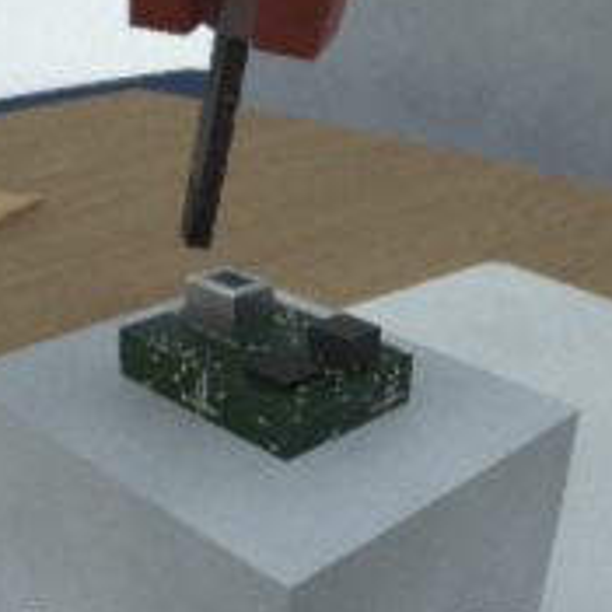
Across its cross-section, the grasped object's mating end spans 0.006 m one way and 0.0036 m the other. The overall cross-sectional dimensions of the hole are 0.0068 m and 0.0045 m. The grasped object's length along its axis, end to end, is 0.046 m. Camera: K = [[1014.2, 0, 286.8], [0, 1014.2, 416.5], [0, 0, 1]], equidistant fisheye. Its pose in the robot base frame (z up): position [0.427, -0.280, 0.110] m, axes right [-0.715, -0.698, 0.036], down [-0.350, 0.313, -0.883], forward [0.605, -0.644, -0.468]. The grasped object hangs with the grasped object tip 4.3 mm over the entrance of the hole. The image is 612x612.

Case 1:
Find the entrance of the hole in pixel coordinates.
[229, 278]
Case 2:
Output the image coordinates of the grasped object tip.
[194, 241]
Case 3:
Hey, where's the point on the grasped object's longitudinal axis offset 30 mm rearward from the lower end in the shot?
[229, 50]
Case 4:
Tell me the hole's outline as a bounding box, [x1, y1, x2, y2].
[203, 269, 256, 288]
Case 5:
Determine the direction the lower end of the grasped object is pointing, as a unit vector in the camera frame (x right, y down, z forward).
[-0.20, 0.85, 0.48]
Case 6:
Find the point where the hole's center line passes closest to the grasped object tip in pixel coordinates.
[230, 251]
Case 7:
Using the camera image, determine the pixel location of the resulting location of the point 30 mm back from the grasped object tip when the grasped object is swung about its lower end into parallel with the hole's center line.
[196, 46]
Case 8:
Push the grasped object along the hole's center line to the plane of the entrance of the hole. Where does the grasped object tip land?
[194, 268]
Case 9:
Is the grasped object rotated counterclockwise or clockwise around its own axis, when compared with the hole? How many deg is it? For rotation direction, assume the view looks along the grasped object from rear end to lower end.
Hard to tell from this view: somewhere between 44° clockwise and 2° clockwise. A closer look or another angle would help.
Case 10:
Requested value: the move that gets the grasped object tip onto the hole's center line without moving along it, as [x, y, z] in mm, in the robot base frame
[-7.0, -1.0, 0.0]
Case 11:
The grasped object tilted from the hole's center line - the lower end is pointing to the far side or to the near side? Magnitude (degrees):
far side, 2°
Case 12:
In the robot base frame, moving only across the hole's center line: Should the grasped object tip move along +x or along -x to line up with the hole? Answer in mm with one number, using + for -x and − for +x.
7.0
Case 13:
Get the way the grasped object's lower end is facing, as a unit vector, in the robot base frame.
[0.14, 0.09, -0.99]
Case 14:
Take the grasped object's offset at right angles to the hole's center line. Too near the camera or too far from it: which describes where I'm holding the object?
Too far from it.
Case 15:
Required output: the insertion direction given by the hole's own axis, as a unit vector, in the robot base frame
[0.00, 0.00, -1.00]
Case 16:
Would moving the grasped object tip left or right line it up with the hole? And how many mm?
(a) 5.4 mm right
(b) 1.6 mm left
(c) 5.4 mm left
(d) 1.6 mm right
a
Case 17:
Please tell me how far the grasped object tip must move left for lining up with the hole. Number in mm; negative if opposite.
-5.4
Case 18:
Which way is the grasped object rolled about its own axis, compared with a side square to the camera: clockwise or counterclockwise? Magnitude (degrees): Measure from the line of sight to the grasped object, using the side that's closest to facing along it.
Unclear from this view: probably between 21° clockwise and 21° counterclockwise. A closer look or another angle would help.
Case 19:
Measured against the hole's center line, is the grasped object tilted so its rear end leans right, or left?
right
